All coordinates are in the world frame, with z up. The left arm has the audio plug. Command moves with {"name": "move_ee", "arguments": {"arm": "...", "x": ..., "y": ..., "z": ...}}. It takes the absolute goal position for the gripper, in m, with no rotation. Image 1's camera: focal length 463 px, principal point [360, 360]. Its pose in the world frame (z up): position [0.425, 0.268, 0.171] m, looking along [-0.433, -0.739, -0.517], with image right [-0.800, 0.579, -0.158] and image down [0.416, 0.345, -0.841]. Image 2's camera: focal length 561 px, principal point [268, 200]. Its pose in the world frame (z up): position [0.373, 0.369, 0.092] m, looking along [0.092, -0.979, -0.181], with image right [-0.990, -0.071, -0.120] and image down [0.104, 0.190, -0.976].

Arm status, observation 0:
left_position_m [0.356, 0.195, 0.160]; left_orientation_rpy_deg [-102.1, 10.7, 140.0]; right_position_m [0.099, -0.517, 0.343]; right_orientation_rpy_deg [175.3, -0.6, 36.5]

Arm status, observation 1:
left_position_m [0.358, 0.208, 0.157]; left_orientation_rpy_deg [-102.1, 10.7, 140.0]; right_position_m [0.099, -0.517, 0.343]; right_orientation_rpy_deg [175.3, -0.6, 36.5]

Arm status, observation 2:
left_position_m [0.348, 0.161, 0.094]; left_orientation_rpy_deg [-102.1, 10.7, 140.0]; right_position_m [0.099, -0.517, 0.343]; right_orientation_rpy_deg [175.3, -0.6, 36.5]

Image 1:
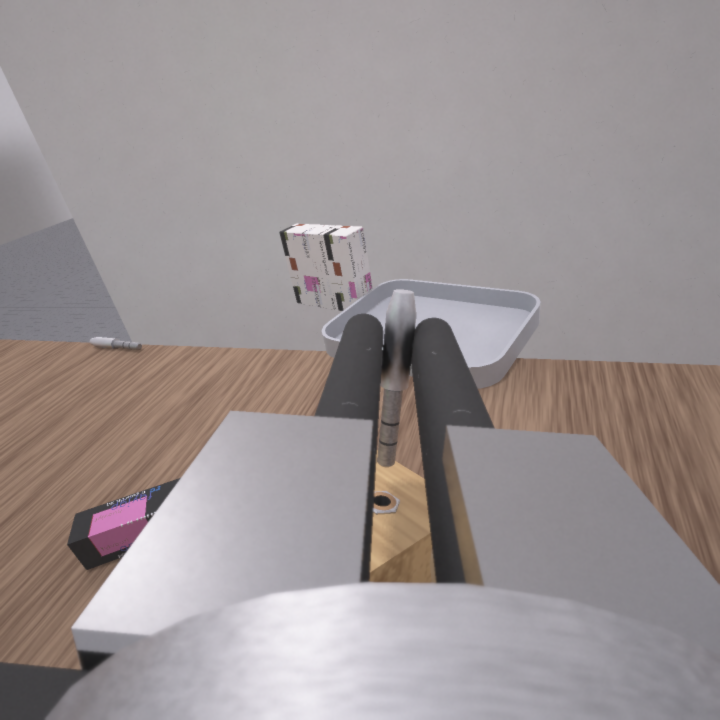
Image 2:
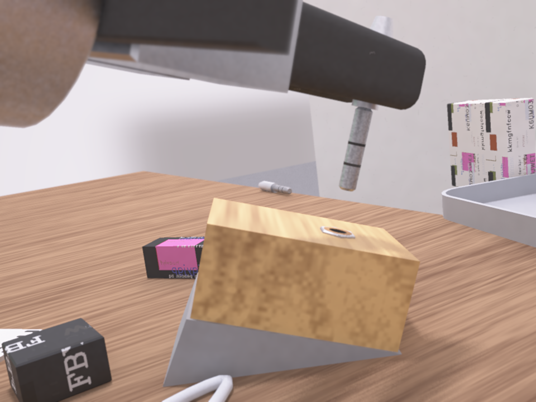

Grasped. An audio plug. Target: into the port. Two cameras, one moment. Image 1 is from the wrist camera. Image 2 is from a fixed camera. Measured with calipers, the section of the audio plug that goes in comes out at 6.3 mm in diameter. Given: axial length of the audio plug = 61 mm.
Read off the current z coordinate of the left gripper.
0.094 m
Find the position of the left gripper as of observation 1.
[0.358, 0.208, 0.157]
